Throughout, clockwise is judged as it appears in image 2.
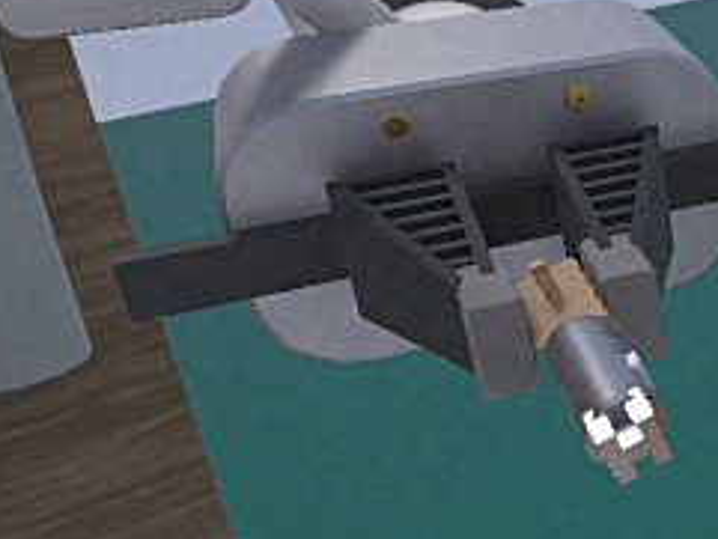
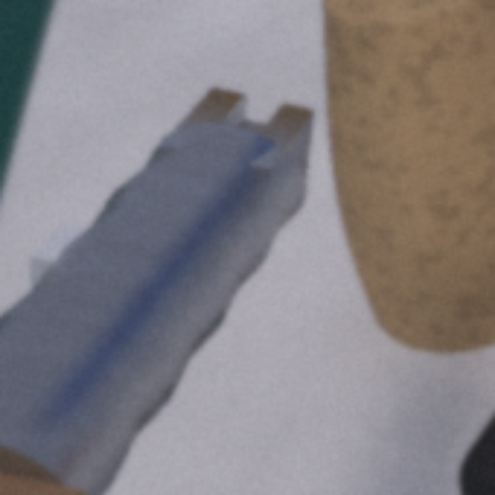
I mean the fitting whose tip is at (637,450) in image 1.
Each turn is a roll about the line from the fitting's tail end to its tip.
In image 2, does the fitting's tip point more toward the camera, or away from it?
Away

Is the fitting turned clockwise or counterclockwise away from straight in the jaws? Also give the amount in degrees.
15 degrees clockwise
